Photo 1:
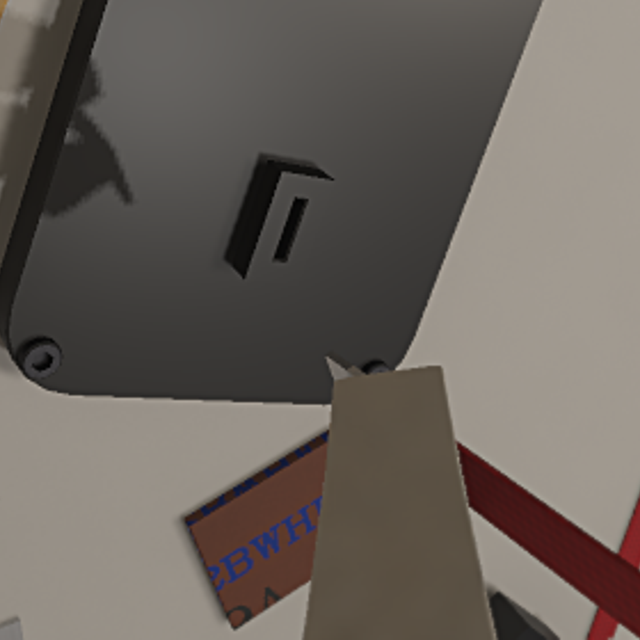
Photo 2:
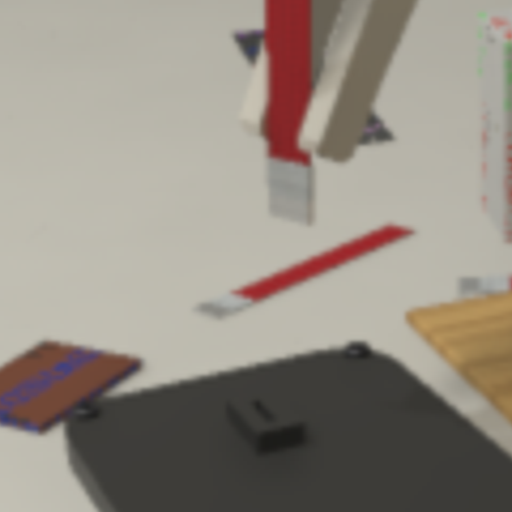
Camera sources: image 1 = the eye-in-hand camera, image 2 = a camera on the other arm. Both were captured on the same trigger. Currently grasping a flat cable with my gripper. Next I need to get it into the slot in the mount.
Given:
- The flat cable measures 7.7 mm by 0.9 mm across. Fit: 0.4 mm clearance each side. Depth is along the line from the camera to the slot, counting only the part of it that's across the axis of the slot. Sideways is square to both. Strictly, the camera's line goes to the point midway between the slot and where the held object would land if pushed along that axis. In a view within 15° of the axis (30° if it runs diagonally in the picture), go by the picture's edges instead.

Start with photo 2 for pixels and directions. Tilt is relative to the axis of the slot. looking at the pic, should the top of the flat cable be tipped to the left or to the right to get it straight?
left

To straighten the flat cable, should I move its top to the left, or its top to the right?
Top to the left

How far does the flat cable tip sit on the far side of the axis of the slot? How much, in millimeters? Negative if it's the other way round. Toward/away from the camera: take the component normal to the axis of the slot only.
7

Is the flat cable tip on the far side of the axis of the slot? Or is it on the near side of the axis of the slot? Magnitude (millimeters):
Far side, 7 mm

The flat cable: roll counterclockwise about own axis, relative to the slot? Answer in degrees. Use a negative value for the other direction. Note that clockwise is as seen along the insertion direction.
37

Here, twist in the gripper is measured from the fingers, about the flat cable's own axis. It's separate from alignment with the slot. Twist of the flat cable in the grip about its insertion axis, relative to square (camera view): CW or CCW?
CCW

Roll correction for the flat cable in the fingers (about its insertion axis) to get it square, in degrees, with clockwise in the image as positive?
8°

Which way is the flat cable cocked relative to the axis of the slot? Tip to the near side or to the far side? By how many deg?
Far side, 8 deg

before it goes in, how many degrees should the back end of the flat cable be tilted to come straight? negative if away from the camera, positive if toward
-8°

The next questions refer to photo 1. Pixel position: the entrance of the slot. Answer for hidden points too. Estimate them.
(290, 230)

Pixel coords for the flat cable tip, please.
(339, 382)

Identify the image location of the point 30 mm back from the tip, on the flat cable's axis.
(536, 528)

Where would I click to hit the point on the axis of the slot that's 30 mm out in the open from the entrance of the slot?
(417, 347)

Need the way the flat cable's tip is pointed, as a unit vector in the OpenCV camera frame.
[-0.54, -0.18, 0.82]

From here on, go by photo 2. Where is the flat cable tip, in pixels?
(290, 219)

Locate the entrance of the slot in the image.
(264, 410)

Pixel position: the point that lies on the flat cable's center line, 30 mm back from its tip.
(288, 37)

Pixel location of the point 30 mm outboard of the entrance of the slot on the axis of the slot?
(251, 236)

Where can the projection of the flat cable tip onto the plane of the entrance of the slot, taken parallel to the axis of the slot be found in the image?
(300, 389)

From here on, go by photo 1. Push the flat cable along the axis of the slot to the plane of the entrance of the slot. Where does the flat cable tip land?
(222, 256)
